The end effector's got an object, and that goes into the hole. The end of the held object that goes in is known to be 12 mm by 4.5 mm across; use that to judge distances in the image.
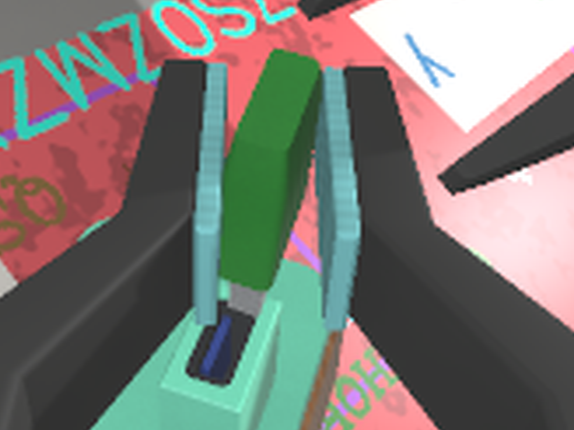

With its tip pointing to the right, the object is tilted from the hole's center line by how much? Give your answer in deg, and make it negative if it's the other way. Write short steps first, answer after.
Tip at (256, 275)
30 mm back along its center line: (273, 148)
If it were straight, that would be at (266, 113)
The difference has a component of 7.5 px to the right
At about 8.54 px/mm, that's 7.5 / 8.54 = 0.9 mm
Its back end leans asin(0.9 / 30) = 2° that way, so its tip points to the left
Answer: -2

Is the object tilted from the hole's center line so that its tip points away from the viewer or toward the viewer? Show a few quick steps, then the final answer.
If it were straight, the object would be seen about 39° from end-on
It's seen about 29° from end-on
Its back end leans 39 - 29 = 10° toward the viewer, so its tip points away from the viewer
Answer: away

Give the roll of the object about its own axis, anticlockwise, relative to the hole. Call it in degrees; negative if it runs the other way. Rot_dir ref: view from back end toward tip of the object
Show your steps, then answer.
Across its tip, its midline runs from (241, 270) to (271, 280)
Matched to the hole, that would run from (241, 270) to (271, 280)
So it's rolled about 0°
Answer: 0

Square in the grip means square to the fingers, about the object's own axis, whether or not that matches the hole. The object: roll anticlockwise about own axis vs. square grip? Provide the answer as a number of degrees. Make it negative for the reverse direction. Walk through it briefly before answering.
Across its tip, its midline runs from (241, 270) to (271, 280)
Square in the fingers, that would run from (240, 274) to (272, 276)
So it's rolled about 17° clockwise
Answer: -17

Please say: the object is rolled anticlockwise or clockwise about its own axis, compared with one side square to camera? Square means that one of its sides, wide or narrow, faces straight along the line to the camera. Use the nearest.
clockwise

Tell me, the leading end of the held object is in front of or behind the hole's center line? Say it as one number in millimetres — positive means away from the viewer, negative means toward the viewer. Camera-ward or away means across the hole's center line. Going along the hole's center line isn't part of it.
2.4

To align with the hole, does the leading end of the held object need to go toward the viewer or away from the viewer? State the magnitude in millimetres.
2.4 mm toward

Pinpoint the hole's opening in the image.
(222, 340)

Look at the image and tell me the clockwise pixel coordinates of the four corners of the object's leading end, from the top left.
(254, 235), (284, 245), (258, 318), (227, 307)

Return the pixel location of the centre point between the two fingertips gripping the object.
(272, 111)

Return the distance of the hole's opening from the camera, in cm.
13.7 cm

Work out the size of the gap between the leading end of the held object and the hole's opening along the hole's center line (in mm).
12.2

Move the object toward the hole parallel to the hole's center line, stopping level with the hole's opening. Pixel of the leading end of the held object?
(253, 328)

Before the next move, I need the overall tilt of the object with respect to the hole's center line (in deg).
11

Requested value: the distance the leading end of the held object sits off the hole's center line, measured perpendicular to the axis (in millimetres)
5.0
